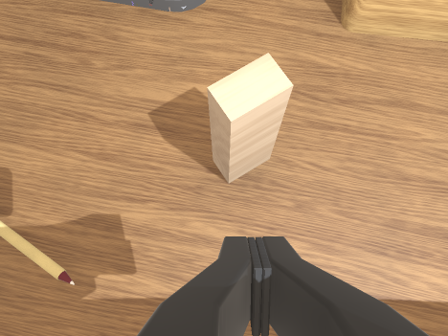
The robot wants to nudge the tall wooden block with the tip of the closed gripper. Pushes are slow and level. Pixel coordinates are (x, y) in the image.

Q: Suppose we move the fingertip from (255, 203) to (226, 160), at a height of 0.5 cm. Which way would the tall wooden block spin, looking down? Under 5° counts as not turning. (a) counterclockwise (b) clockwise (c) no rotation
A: b
